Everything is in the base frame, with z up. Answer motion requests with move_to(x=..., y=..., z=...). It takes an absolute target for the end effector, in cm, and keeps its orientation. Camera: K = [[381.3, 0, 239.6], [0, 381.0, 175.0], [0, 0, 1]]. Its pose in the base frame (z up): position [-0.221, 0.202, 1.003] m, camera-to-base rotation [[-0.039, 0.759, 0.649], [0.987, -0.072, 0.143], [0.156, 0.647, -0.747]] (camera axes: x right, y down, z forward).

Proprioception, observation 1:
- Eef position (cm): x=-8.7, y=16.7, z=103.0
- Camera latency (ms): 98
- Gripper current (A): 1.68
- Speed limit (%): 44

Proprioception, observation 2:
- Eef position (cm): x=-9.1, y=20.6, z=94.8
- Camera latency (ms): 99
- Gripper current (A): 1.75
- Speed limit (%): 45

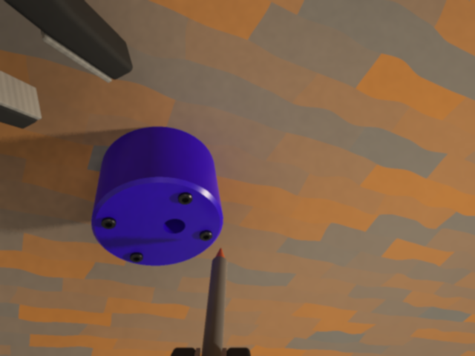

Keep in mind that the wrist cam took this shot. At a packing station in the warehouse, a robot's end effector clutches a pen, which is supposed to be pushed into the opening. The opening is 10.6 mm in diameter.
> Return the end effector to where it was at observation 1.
move_to(x=-8.7, y=16.7, z=103.0)
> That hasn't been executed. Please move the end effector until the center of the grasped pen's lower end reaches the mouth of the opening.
move_to(x=-10.0, y=18.4, z=93.9)
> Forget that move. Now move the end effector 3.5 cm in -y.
move_to(x=-9.1, y=17.1, z=94.8)
